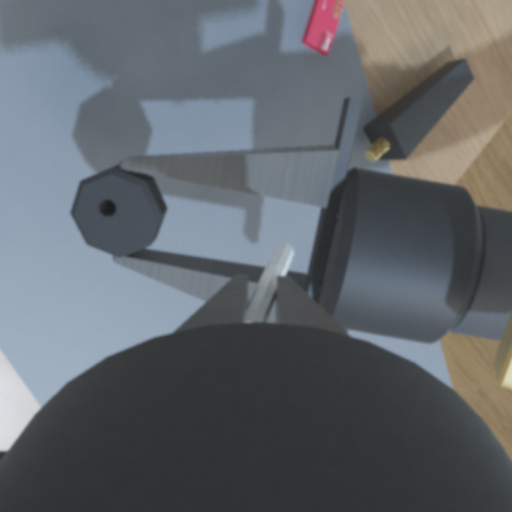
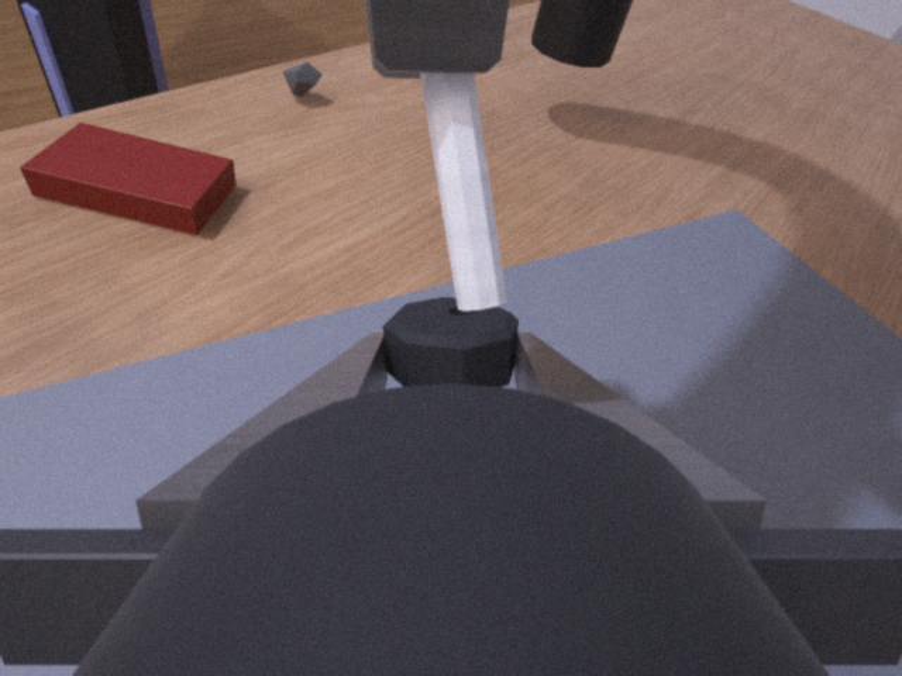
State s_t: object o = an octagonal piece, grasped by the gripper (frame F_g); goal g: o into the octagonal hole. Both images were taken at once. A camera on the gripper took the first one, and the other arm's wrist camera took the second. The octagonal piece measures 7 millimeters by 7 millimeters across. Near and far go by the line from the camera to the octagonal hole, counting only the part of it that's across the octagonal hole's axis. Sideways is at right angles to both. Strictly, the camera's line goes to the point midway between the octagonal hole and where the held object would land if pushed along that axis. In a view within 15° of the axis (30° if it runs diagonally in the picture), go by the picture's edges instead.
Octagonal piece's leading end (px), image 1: (284, 251)
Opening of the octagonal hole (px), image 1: (107, 208)
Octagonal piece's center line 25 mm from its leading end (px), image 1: (271, 279)
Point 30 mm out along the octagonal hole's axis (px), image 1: (84, 223)
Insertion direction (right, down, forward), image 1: [0.01, -0.34, 0.94]
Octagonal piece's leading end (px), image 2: (482, 305)
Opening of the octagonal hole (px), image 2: (460, 311)
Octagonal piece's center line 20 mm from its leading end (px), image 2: (461, 171)
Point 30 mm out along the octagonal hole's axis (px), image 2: (461, 212)
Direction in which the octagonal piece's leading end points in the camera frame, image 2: [0.16, 0.97, 0.19]
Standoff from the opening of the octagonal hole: 28.5 mm
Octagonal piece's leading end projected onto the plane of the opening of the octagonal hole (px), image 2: (477, 461)
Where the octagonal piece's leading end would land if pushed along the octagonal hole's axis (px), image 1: (282, 233)

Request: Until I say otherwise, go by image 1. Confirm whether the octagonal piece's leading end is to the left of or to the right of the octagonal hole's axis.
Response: Right

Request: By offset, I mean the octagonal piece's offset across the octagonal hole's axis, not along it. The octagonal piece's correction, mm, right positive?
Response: -71.8 mm

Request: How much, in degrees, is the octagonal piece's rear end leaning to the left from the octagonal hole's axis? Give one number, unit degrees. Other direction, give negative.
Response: 6

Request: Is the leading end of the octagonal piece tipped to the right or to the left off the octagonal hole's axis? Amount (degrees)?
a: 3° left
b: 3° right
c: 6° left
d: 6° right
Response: d

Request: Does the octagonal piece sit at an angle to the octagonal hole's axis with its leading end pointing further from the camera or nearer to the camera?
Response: Nearer

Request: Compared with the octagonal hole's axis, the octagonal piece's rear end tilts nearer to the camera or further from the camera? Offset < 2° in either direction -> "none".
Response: Further
